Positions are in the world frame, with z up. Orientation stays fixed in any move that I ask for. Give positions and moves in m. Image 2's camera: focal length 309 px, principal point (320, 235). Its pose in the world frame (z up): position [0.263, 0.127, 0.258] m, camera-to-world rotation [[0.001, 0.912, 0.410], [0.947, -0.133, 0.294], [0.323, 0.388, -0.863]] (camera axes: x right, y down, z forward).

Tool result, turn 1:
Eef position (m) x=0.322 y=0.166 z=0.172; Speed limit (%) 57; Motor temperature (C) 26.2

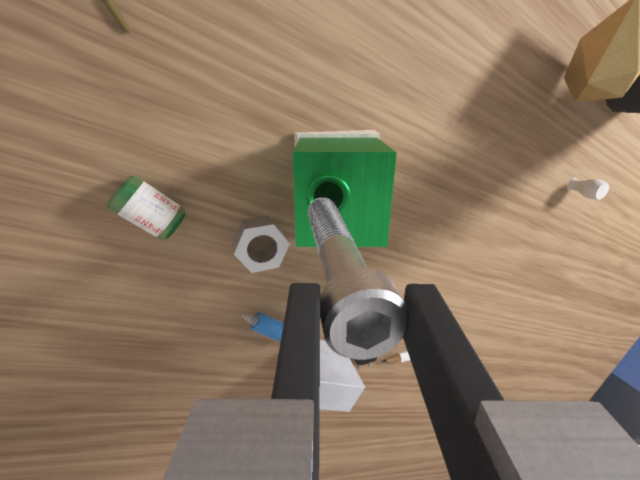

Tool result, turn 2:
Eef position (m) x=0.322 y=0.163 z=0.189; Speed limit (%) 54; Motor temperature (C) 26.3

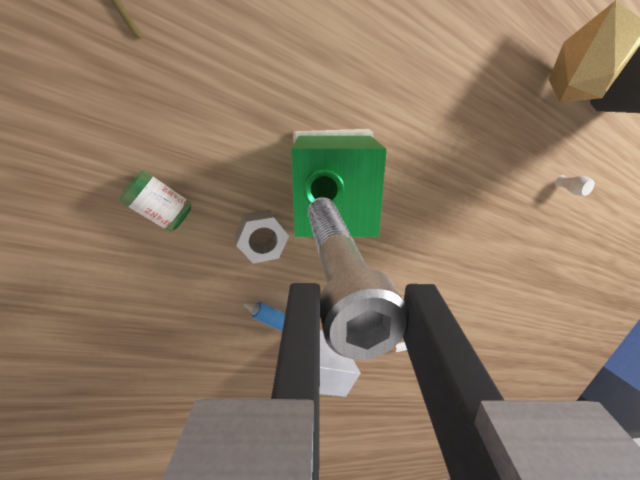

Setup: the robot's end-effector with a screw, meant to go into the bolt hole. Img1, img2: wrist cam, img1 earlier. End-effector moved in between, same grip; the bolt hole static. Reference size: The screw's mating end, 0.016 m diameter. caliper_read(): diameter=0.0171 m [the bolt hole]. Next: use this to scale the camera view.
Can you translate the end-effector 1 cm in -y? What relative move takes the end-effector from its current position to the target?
x=0.000 y=-0.010 z=0.000
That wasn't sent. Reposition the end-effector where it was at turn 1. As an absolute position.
x=0.322 y=0.166 z=0.172
